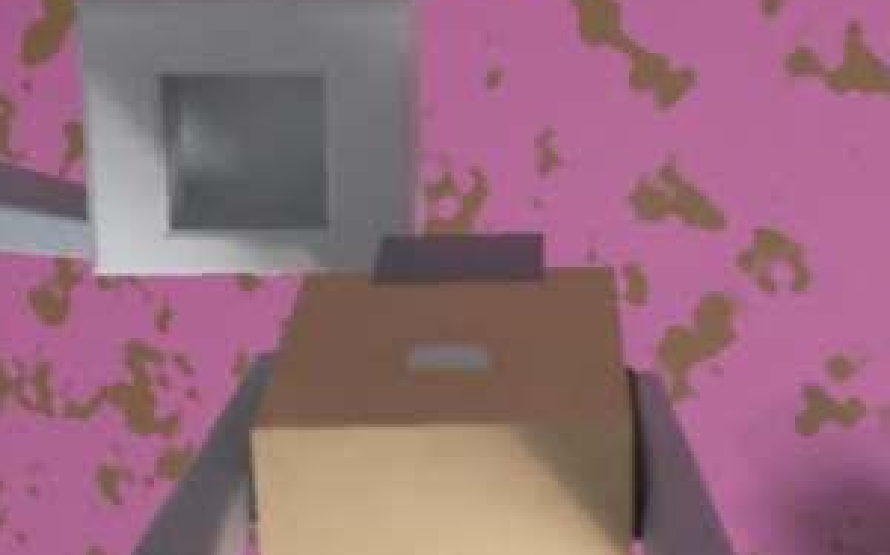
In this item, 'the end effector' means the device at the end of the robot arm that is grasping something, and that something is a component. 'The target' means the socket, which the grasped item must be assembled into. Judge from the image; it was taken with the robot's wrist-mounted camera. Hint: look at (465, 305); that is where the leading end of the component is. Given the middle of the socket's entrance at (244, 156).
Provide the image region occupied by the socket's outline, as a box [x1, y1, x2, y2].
[158, 77, 328, 232]
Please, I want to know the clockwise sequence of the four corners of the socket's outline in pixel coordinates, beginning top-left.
(158, 78), (323, 77), (328, 232), (167, 232)
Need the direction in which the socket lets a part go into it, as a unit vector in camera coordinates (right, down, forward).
[-0.02, -0.22, 0.98]
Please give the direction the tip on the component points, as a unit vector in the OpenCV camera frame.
[-0.01, -0.25, 0.97]
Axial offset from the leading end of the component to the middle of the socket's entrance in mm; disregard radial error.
5.2 mm
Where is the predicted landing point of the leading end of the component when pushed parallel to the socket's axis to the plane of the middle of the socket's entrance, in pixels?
(468, 283)
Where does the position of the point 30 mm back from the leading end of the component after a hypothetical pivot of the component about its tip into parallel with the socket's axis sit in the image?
(449, 468)
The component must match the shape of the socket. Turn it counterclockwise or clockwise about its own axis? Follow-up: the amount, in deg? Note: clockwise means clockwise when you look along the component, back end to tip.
Clockwise, 1°
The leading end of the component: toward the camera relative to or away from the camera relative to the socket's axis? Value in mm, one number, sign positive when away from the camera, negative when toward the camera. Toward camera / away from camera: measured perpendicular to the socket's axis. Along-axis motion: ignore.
6.1
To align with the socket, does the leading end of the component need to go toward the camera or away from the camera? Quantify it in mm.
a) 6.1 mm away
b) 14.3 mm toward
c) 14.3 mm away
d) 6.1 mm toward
d
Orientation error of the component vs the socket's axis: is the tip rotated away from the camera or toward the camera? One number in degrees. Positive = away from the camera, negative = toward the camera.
-2
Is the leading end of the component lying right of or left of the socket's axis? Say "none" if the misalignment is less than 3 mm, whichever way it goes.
Right
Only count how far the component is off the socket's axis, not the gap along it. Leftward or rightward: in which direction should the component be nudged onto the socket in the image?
Leftward
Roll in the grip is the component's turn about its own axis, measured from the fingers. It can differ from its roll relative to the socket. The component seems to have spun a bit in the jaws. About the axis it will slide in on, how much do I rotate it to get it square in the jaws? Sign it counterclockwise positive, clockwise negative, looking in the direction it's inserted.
-5°
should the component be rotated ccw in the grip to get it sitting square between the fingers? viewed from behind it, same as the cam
no
